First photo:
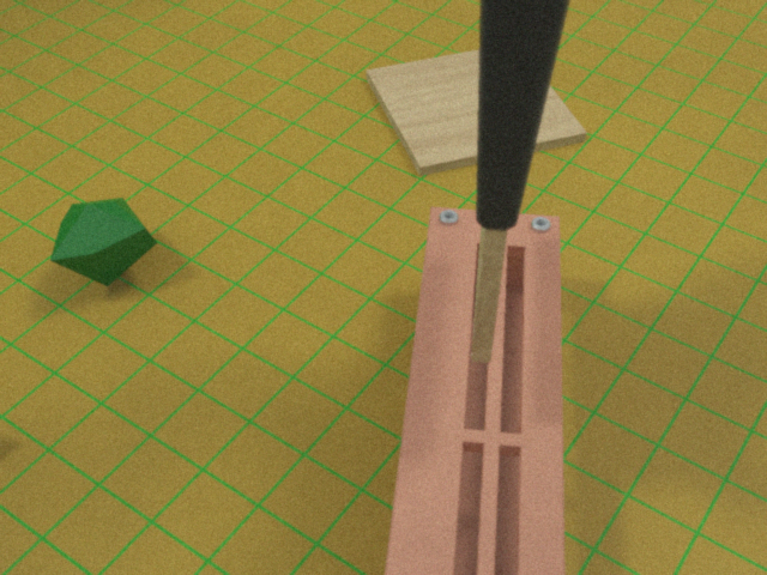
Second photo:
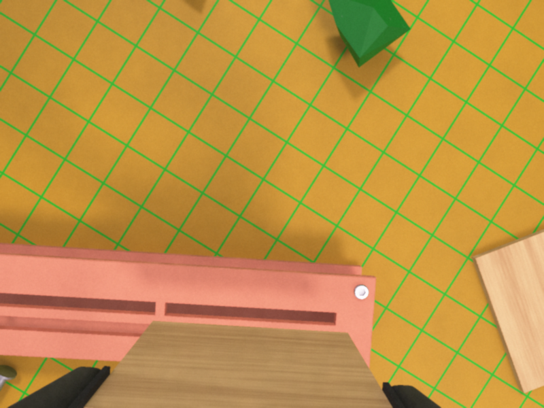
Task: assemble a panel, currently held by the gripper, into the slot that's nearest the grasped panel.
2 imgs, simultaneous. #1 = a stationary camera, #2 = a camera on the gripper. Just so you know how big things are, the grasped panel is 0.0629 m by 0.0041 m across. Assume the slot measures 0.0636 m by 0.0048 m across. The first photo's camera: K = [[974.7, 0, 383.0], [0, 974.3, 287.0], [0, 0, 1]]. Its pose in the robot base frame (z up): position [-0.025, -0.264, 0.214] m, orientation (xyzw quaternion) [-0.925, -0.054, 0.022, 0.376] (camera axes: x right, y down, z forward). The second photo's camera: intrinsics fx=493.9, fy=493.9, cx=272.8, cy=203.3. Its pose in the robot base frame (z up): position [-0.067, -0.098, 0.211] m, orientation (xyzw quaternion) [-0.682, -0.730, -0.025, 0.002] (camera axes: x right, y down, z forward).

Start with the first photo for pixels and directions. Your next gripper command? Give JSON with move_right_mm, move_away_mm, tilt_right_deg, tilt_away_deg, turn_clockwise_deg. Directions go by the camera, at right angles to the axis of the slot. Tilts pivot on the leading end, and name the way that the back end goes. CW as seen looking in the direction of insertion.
{"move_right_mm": 0.2, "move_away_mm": 0.0, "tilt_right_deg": 0, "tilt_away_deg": 1, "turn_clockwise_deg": 0}
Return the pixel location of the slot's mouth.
[480, 328]
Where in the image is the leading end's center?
[487, 260]
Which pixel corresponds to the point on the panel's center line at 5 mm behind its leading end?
[488, 245]
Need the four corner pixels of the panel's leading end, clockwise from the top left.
[484, 175], [500, 176], [490, 363], [471, 361]
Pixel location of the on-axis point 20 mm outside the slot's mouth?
[486, 272]
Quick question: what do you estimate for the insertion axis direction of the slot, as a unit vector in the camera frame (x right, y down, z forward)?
[0.00, 0.70, 0.72]
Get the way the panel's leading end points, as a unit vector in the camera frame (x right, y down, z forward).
[0.00, 0.69, 0.72]
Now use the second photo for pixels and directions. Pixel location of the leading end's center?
[250, 332]
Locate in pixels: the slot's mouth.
[251, 314]
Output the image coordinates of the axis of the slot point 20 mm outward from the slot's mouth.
[250, 329]
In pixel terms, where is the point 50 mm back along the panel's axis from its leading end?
[245, 399]
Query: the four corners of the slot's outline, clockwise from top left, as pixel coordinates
[165, 302], [336, 312], [335, 325], [164, 315]
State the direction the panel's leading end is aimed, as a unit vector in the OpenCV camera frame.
[-0.03, -0.04, 1.00]
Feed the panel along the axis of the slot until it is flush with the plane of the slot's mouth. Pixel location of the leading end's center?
[251, 313]
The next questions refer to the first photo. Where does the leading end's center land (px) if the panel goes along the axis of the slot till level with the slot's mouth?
[479, 328]
